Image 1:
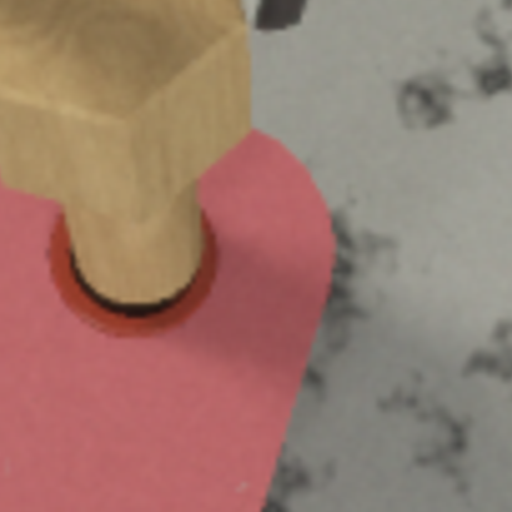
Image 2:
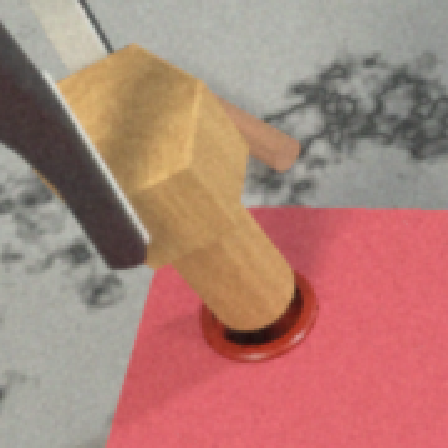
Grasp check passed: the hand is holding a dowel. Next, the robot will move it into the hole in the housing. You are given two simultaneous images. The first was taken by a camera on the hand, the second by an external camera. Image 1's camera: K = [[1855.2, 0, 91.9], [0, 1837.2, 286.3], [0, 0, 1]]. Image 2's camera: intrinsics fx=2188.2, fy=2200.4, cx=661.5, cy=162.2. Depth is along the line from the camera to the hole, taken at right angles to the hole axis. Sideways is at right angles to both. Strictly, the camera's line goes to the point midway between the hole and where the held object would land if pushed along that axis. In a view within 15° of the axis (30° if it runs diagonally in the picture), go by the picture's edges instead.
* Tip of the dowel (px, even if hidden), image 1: (139, 249)
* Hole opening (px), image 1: (134, 253)
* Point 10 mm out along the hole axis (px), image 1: (150, 228)
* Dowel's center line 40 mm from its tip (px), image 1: (101, 36)
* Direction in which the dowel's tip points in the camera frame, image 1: [0.09, 0.34, 0.94]
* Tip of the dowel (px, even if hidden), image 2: (255, 293)
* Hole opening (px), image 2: (257, 308)
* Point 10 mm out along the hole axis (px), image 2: (241, 261)
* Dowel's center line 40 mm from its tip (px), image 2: (140, 152)
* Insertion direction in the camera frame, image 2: [0.06, 0.64, 0.77]
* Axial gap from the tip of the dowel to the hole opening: 3 mm
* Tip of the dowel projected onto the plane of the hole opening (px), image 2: (260, 308)
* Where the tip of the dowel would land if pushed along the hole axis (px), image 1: (134, 256)
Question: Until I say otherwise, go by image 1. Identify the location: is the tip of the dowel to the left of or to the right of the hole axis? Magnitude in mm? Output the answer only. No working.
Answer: 0 mm
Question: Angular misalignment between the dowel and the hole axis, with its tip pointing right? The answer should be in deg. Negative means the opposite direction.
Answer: 11.1
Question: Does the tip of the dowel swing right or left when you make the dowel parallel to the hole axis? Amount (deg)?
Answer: Left, 11.1°
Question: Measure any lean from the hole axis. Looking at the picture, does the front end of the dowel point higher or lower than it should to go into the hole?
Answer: lower
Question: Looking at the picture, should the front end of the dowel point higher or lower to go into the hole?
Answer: higher
